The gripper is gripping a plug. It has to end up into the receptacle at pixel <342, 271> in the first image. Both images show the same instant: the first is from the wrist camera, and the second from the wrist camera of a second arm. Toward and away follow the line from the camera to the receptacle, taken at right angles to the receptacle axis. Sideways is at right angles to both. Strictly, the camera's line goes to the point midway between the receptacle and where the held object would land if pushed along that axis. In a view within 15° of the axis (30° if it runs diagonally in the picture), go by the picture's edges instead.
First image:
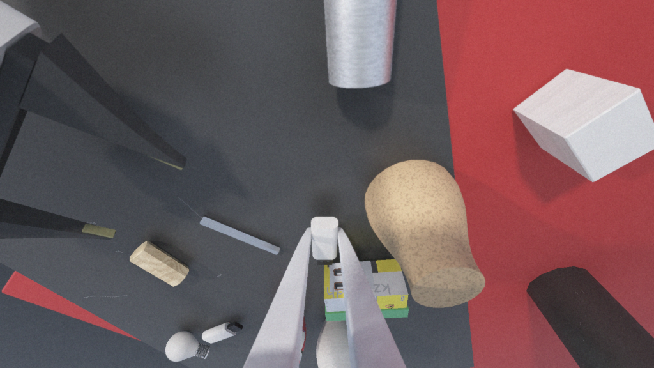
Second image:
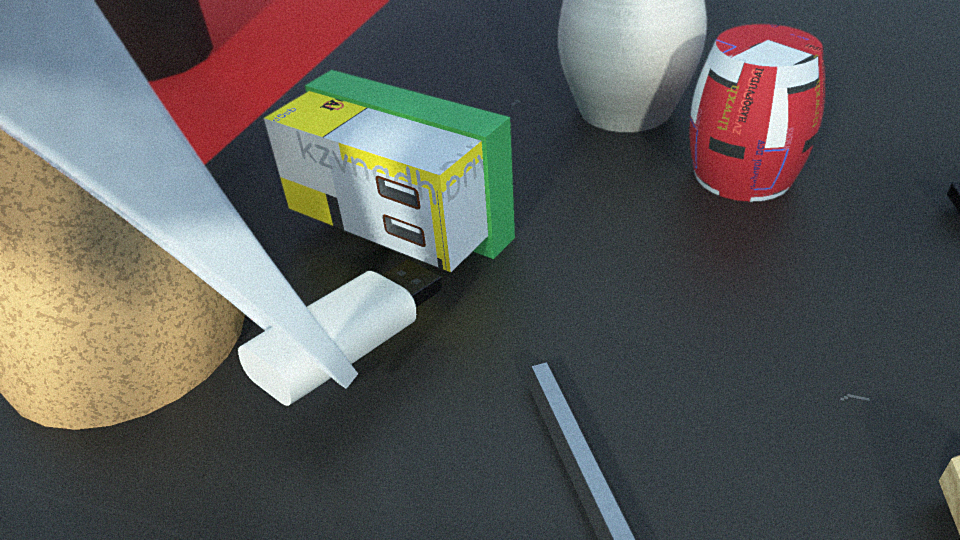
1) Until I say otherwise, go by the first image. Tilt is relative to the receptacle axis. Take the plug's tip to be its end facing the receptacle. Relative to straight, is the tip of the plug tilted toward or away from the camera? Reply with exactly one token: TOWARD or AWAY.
AWAY

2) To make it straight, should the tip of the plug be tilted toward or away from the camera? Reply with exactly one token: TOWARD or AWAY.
TOWARD

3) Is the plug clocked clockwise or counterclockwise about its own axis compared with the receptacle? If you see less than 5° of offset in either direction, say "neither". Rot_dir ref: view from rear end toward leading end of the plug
neither

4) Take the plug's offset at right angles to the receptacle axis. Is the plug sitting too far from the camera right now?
Yes

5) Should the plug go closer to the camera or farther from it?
Closer

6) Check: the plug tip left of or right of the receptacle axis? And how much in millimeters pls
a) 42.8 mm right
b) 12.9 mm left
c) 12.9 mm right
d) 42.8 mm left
b

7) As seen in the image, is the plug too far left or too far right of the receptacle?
Too far left

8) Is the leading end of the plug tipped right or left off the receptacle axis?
left
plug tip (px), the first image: (324, 262)
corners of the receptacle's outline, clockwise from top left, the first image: (334, 269), (350, 268), (350, 274), (334, 275)
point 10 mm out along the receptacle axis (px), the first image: (341, 264)
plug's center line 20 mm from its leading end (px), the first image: (324, 248)
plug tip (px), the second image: (425, 274)
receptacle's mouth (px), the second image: (403, 230)
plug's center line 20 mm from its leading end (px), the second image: (366, 310)
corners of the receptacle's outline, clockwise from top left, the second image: (384, 216), (421, 229), (423, 245), (387, 231)
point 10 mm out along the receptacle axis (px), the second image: (380, 250)
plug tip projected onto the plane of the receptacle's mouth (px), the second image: (445, 255)
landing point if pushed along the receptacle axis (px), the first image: (325, 269)
